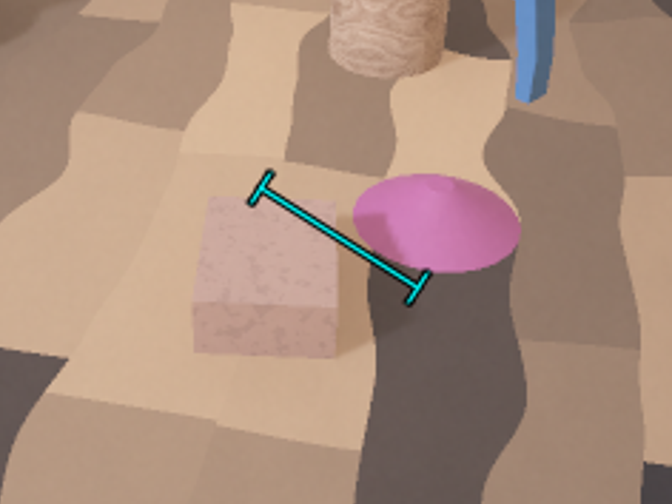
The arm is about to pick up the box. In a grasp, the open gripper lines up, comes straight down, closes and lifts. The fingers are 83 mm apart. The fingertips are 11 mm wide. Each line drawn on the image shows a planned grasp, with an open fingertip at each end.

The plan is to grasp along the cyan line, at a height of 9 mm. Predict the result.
It slips out as the fingers close.
